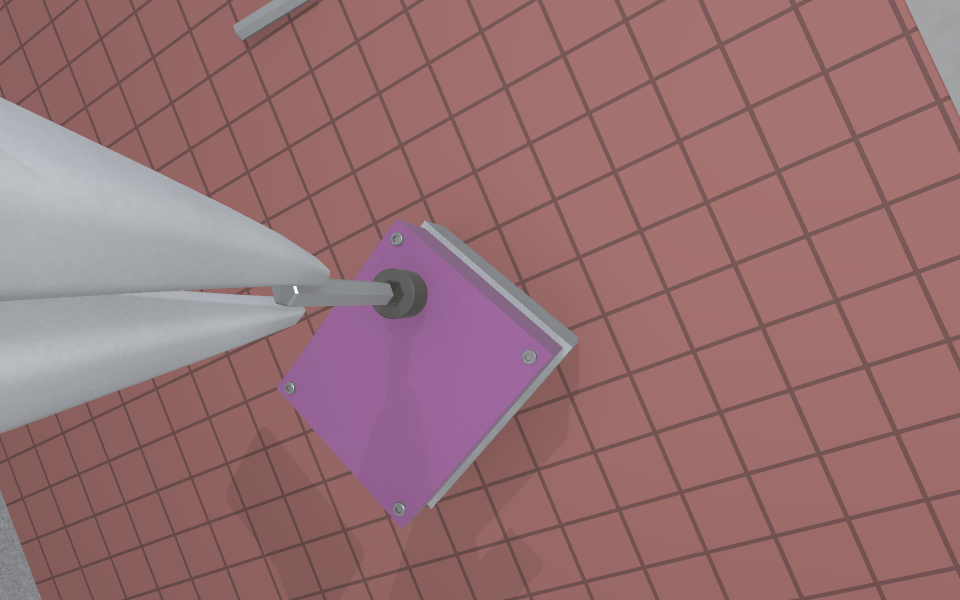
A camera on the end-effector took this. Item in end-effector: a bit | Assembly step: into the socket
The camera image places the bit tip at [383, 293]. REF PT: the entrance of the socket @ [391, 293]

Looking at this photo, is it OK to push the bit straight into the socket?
Yes. It's lined up and straight, so guide it straight in.
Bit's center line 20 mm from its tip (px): [347, 292]
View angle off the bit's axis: 30°
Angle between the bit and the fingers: 0°
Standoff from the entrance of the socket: 4.9 mm
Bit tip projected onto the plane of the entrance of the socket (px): [391, 293]
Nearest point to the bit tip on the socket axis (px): [383, 293]
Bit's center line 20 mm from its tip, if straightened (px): [347, 292]
